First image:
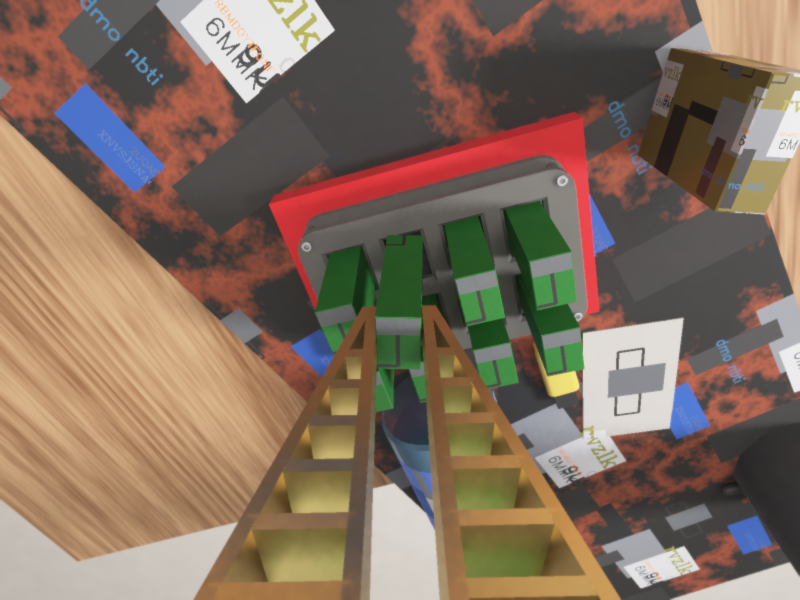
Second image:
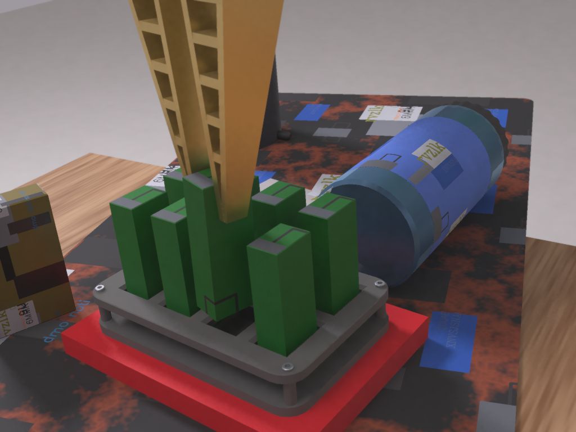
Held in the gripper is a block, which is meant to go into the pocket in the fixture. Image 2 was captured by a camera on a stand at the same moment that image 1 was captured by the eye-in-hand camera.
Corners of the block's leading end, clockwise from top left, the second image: (197, 306), (238, 287), (258, 302), (216, 322)
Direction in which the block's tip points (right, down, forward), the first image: [0.05, -0.54, 0.84]
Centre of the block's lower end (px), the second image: (228, 304)
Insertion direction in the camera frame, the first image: [0.00, -0.53, 0.85]
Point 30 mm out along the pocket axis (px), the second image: (230, 252)
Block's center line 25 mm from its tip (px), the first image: (402, 288)
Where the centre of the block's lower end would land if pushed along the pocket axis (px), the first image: (405, 249)
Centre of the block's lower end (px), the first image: (405, 257)

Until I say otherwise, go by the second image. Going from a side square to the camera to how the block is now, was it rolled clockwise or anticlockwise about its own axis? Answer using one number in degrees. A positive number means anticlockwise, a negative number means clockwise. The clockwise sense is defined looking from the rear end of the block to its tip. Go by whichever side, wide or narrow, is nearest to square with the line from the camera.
31
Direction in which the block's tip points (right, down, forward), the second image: [0.04, 0.88, 0.47]
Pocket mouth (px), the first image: (408, 260)
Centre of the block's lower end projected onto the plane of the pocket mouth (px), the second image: (230, 319)

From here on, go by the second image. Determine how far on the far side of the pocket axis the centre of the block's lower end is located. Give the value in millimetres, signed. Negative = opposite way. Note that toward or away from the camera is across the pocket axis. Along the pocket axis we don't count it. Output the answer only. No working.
-4.0

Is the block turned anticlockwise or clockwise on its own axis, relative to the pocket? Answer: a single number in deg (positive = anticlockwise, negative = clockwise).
-15

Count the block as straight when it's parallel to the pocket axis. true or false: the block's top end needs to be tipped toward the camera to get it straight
false
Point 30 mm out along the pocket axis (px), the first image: (409, 296)
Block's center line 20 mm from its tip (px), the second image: (224, 263)
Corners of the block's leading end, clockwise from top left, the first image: (387, 234), (422, 235), (422, 279), (388, 279)
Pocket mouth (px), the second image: (238, 313)

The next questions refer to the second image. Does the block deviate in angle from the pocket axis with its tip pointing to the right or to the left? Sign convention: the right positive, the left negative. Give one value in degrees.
-2

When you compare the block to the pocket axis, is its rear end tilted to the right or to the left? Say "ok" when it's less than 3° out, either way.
ok

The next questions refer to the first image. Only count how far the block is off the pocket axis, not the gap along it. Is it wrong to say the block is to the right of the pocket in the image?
Yes

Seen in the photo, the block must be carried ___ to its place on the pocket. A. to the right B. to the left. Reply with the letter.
A
